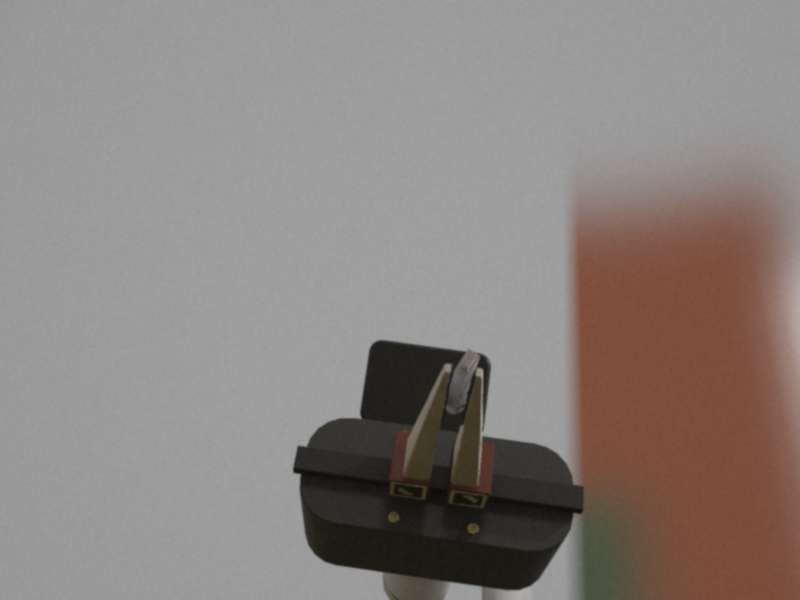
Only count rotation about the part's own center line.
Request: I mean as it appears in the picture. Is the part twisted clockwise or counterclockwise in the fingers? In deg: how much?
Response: Clockwise, 24°
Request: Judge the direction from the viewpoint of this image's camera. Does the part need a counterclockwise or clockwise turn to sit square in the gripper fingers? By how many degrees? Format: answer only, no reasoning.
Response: Counterclockwise, 24°
